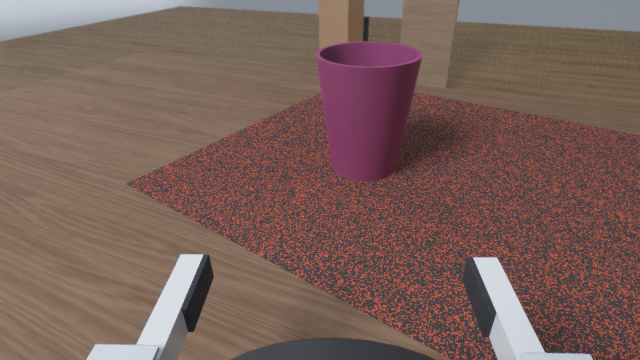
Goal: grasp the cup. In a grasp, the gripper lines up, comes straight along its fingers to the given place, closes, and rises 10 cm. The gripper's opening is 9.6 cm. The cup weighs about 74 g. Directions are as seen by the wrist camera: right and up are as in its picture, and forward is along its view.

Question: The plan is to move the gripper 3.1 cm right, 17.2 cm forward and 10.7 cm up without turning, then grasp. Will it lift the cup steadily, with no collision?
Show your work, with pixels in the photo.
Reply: Open fingertips: (307, 89) and (425, 88)
Their height above the table: 6.8 cm
Way in: clear.
The fingers overlap it by 4.2 cm from their tips.
Width at the pads: 7.5 cm
Once gripped, the pads press on it about 5° from head-on.
Weight: about 74 g
Center of mass: (365, 116)
The pads can hold that.
Answer: Yes

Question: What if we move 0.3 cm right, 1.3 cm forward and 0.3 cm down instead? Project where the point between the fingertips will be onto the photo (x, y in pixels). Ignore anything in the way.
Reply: (342, 268)

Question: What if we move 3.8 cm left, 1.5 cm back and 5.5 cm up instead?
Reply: (225, 114)

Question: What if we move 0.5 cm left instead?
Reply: (322, 266)

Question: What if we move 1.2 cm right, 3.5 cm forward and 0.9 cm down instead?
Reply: (359, 270)
